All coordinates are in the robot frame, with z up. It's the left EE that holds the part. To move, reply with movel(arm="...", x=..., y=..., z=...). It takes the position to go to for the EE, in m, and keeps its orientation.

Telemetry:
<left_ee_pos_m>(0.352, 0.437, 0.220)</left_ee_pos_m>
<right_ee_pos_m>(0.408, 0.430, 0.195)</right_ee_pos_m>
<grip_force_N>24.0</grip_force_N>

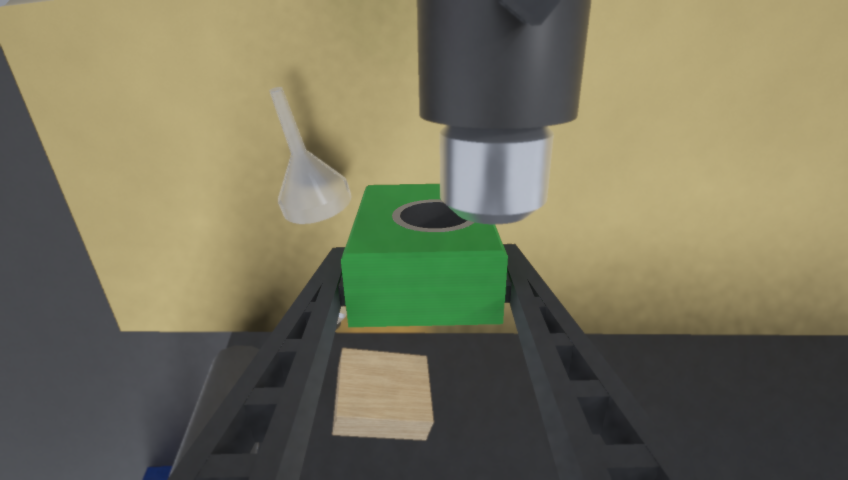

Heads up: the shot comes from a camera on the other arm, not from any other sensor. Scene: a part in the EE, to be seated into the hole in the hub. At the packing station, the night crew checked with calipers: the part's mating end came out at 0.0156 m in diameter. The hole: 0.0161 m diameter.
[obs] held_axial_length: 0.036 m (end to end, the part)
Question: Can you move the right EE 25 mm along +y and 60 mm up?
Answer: movel(arm="right", x=0.408, y=0.455, z=0.255)
